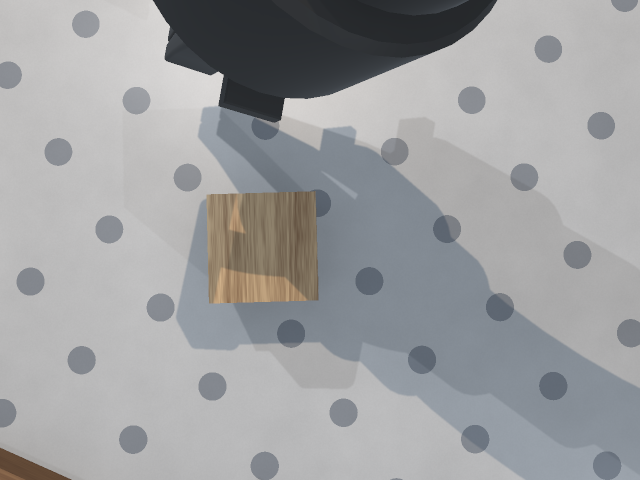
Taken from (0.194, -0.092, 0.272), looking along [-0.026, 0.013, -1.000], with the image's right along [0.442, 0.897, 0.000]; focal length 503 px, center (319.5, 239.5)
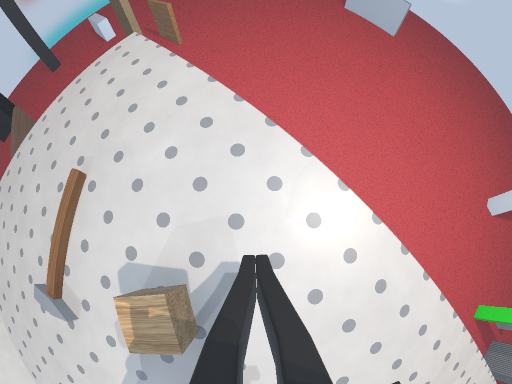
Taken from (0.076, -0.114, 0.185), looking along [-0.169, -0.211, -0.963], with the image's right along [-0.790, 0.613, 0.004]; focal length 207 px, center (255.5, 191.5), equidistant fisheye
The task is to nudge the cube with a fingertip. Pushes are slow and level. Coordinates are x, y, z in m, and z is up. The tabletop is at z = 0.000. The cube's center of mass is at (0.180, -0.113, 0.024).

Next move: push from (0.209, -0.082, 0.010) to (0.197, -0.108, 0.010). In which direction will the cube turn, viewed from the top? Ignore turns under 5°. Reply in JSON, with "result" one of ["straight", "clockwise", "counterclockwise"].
{"result": "clockwise"}
